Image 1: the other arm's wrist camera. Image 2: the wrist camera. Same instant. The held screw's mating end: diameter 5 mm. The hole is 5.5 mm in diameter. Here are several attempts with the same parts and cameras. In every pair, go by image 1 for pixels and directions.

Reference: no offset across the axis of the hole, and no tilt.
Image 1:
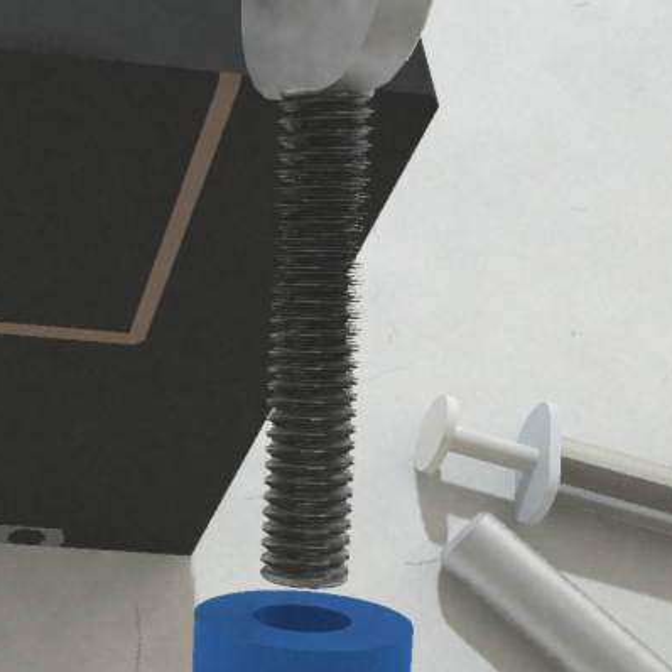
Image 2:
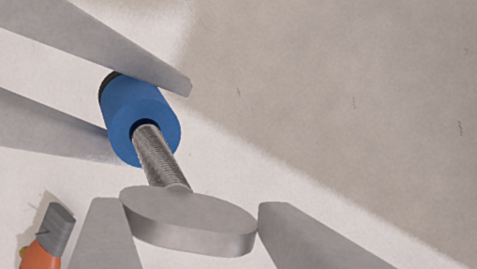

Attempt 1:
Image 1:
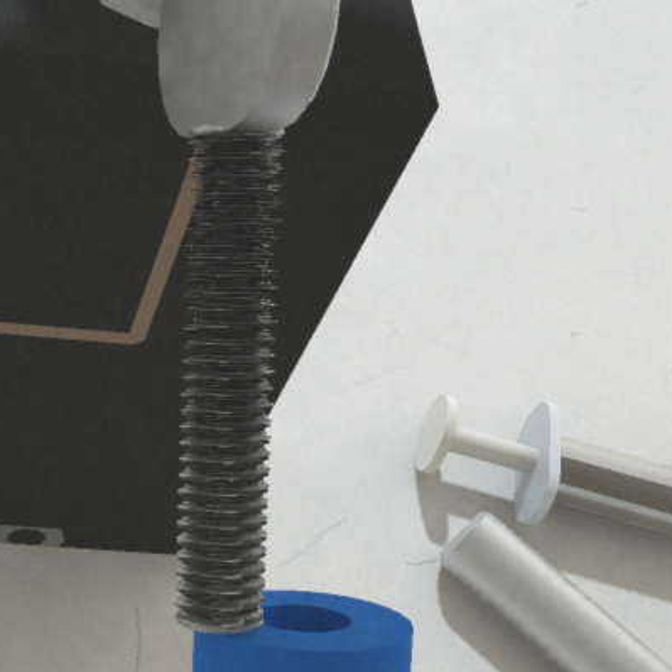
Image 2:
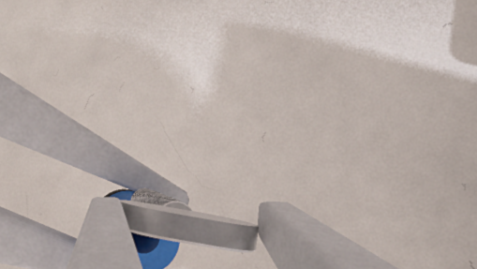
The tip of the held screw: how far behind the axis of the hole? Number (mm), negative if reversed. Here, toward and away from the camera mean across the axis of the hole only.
-2.6
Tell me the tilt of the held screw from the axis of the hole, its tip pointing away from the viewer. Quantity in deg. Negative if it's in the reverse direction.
0
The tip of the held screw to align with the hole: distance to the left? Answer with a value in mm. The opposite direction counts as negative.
-4.5
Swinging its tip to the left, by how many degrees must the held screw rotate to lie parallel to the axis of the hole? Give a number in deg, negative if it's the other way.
0

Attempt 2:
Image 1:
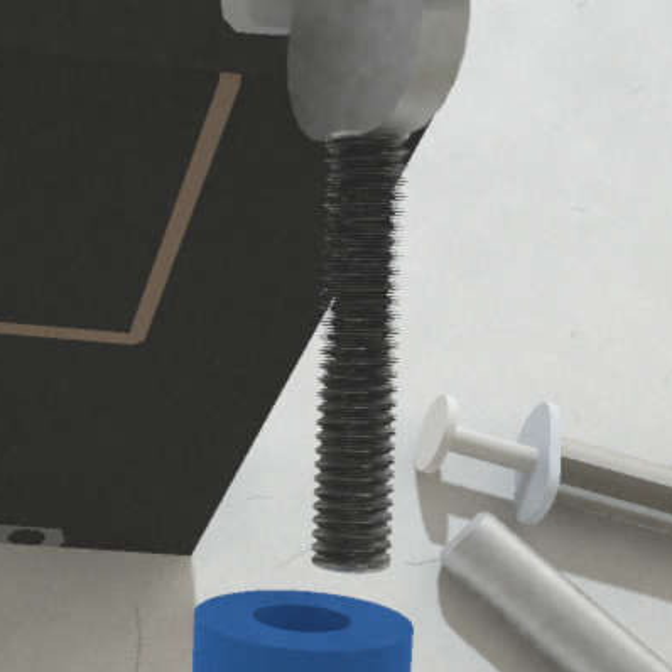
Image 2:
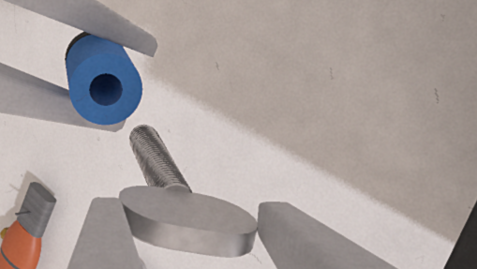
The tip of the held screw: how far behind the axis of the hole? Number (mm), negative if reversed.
9.7
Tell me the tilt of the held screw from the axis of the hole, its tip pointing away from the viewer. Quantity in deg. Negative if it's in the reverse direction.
-1
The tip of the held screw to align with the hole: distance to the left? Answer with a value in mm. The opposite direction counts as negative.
2.6
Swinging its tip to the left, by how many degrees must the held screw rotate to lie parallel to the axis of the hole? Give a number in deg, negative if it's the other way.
1

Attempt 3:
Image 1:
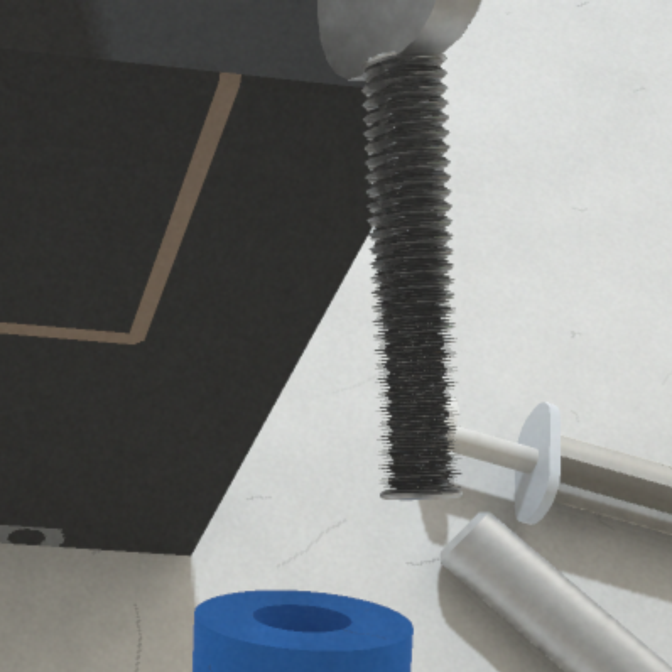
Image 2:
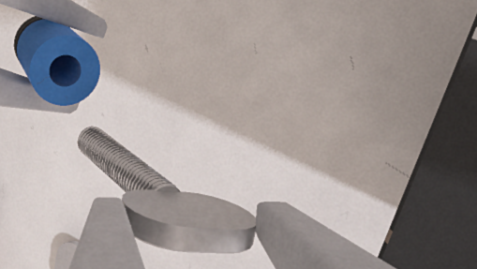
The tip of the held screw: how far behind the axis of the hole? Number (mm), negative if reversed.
8.9
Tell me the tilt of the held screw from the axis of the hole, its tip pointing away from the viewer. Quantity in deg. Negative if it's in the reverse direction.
-7
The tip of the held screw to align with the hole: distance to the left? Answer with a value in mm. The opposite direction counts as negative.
6.3
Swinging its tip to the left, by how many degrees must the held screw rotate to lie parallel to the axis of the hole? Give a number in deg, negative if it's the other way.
5

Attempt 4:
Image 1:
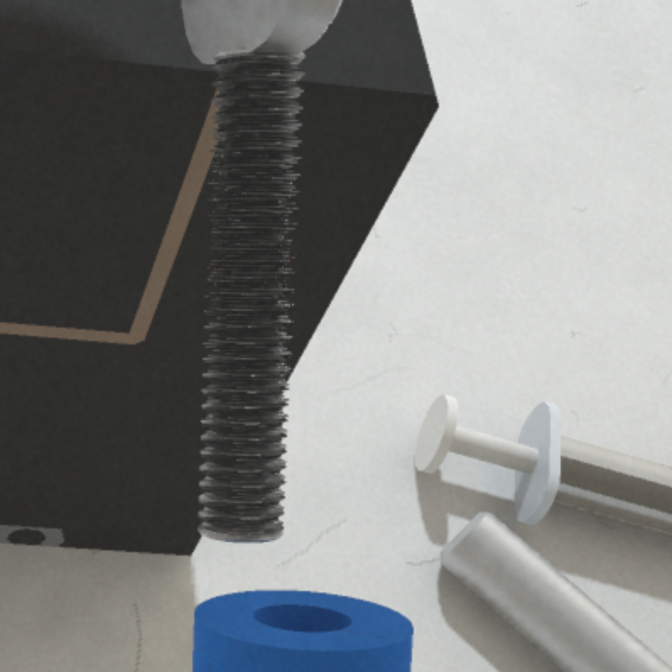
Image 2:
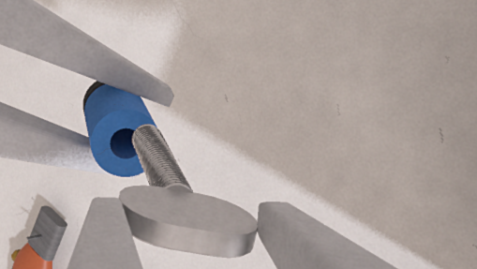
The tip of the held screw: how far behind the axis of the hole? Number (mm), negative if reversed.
1.1
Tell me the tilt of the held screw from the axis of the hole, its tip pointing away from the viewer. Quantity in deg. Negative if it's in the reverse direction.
0
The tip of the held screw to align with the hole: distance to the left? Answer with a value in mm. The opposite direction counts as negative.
-3.6
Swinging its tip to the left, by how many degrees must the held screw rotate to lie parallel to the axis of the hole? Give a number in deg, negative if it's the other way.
0
